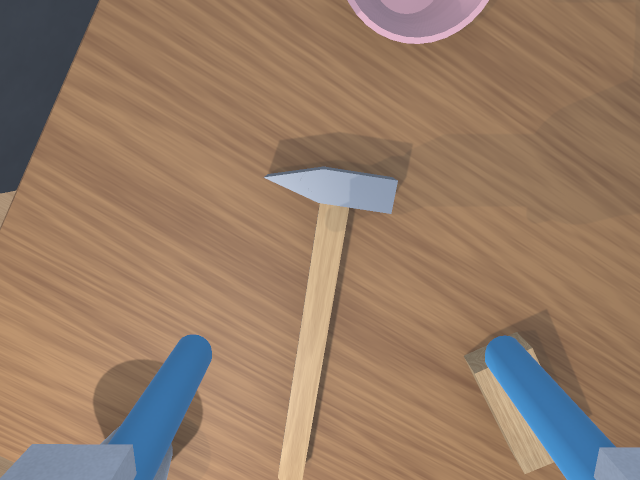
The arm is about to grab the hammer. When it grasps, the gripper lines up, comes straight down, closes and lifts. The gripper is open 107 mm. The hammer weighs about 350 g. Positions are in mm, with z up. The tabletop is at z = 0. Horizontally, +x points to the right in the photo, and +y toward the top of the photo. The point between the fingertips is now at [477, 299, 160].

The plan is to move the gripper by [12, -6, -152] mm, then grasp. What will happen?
It's held firmly, and lifts cleanly.

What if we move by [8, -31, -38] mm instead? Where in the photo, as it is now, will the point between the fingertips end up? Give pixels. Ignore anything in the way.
[359, 369]

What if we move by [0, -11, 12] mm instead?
[349, 396]

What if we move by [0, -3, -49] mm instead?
[342, 309]
